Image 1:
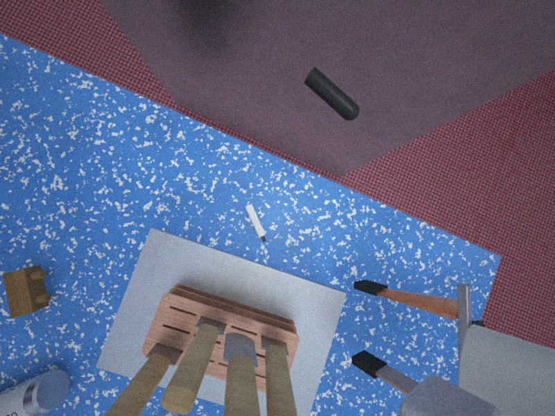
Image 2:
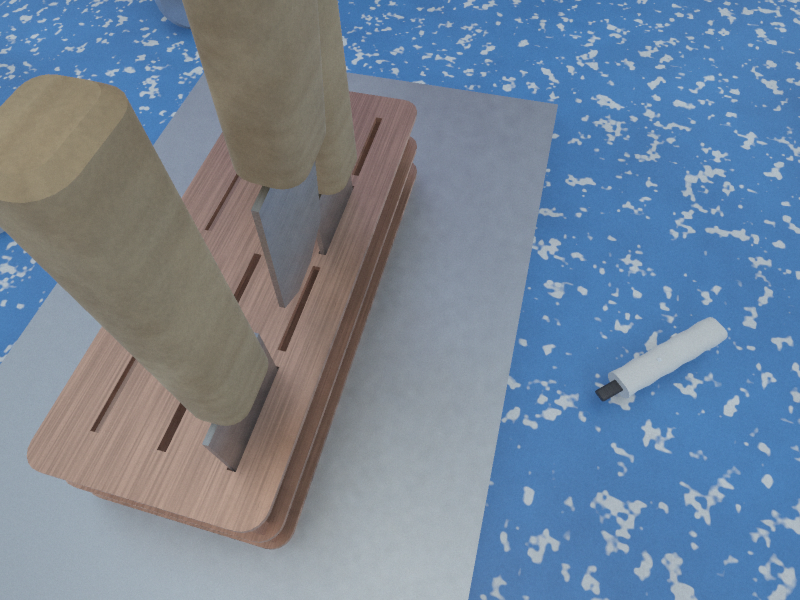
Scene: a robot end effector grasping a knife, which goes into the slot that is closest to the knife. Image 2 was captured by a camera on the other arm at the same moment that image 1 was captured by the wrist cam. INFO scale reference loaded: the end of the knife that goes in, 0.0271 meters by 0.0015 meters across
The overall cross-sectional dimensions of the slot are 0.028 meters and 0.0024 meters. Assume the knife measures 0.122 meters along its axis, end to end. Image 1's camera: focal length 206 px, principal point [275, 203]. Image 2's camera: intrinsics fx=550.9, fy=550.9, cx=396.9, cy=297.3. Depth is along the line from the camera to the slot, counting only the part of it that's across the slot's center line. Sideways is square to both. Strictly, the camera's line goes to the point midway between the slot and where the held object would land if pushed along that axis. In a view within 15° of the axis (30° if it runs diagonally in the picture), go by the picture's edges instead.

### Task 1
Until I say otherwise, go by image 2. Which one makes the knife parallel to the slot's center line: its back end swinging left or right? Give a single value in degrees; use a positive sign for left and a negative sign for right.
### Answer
+3.3

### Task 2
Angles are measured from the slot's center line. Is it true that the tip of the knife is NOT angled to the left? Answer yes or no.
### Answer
no

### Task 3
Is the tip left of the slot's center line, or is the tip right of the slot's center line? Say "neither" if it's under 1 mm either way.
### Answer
right

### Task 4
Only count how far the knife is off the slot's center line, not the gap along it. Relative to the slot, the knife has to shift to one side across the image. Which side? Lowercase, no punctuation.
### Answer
left

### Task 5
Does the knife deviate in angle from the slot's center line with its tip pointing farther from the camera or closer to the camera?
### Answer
farther

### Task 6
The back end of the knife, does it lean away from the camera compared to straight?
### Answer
No

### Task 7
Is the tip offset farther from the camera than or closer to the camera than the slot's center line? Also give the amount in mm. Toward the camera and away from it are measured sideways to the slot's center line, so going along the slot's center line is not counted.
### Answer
farther, 2.1 mm

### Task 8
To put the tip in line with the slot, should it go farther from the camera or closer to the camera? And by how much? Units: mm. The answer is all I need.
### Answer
closer, 2.1 mm
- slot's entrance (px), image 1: [244, 330]
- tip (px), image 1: [240, 333]
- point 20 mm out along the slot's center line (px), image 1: [242, 342]
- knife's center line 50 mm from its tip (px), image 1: [240, 365]
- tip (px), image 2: [303, 275]
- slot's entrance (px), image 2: [299, 306]
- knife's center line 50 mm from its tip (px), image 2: [280, 148]
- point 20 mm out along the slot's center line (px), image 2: [285, 266]
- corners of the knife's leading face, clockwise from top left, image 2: [308, 259], [310, 260], [298, 291], [296, 290]
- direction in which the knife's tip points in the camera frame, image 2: [-0.07, 0.43, 0.90]
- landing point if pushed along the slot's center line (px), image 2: [310, 296]
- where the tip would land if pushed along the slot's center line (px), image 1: [241, 327]

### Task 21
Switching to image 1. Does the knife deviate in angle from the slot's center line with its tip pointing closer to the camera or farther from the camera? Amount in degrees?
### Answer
farther, 6.2°

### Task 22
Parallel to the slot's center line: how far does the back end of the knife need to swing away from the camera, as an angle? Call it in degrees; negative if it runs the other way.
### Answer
+6.2
